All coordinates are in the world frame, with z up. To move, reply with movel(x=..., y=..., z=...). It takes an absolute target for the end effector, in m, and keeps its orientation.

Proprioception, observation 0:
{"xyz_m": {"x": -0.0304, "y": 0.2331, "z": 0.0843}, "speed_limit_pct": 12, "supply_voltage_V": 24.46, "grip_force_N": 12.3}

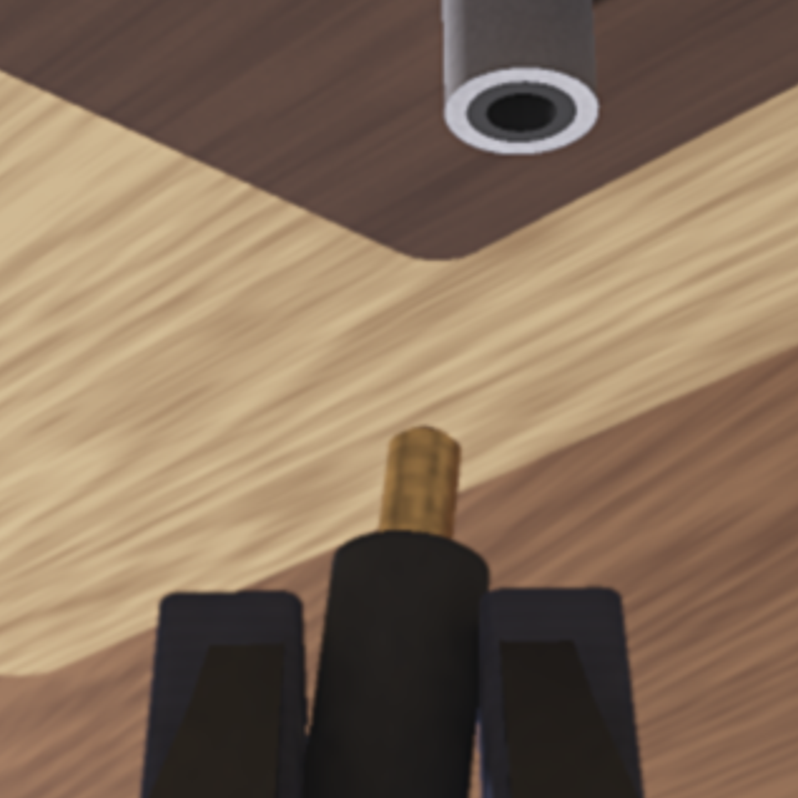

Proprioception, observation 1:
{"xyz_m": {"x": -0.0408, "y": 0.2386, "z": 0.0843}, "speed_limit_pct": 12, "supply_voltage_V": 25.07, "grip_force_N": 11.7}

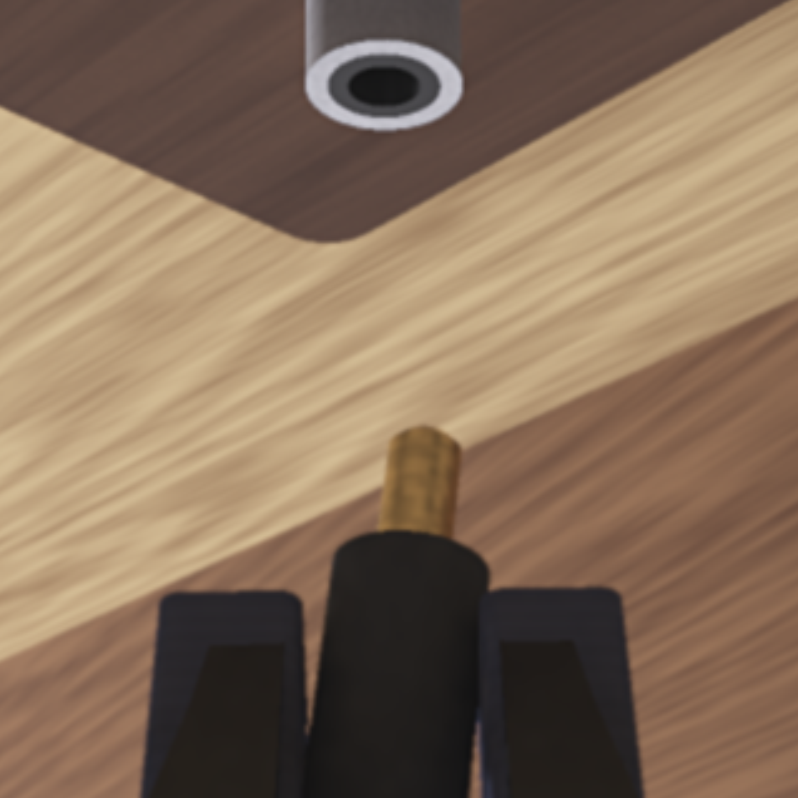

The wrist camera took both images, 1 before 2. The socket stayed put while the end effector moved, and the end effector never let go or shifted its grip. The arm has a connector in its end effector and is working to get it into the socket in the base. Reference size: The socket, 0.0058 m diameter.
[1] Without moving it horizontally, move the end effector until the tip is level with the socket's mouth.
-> movel(x=-0.0408, y=0.2386, z=0.0532)

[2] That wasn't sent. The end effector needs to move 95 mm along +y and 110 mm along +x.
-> movel(x=0.0692, y=0.3336, z=0.0843)

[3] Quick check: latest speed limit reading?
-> 12%

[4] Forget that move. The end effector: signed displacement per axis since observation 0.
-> {"x": -0.0104, "y": 0.0055, "z": 0.0000}
